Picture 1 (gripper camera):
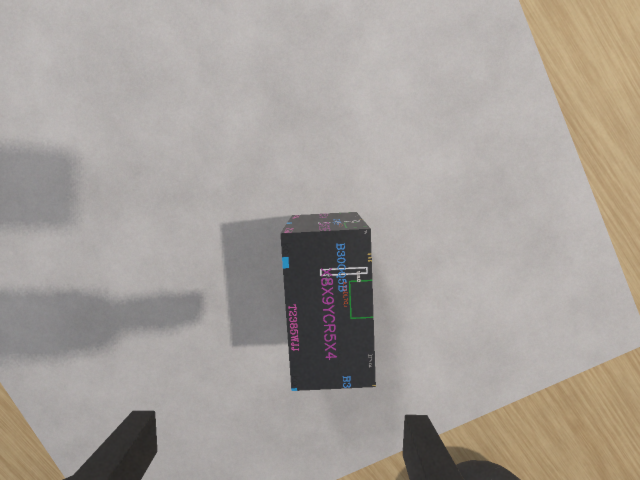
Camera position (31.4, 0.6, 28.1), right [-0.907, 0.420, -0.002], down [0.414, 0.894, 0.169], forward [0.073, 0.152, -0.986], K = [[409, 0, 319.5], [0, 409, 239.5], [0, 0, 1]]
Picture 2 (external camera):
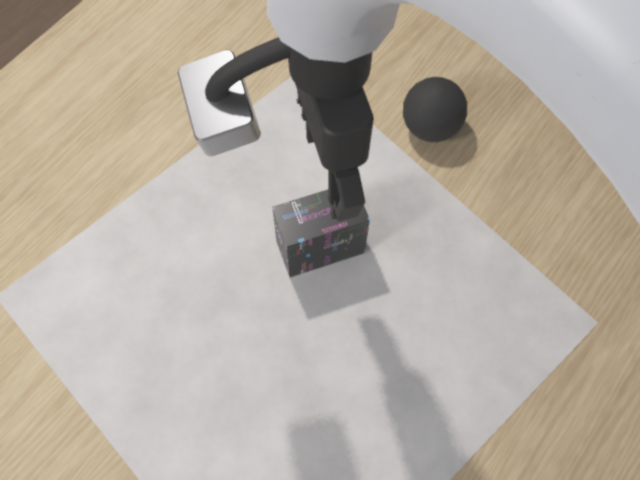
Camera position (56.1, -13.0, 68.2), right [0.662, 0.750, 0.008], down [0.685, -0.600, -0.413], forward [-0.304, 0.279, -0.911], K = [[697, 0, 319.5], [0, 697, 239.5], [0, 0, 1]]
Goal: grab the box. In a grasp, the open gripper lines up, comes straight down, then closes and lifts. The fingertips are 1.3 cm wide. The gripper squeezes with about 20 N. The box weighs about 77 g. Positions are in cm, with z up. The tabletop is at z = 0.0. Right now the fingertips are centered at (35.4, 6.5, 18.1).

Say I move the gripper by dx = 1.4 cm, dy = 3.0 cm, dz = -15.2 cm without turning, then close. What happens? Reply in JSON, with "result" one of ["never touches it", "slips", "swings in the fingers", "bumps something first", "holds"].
{"result": "bumps something first"}
